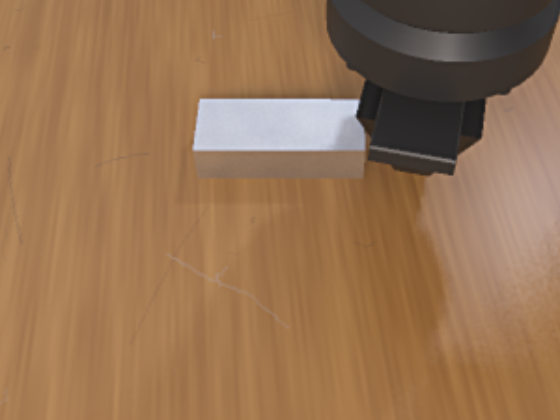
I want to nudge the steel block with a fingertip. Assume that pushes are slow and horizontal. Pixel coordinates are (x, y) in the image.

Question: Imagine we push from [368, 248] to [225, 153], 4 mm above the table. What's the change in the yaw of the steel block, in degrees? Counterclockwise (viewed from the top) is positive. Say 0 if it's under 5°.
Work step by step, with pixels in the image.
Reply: In the image, it goes mostly left.
The center of mass is at [281, 138]. Projected to the push's height, it's at [281, 144].
The push's line passes below the center of mass.
Pushing left, below the center of mass, turns it clockwise.
Answer: -18
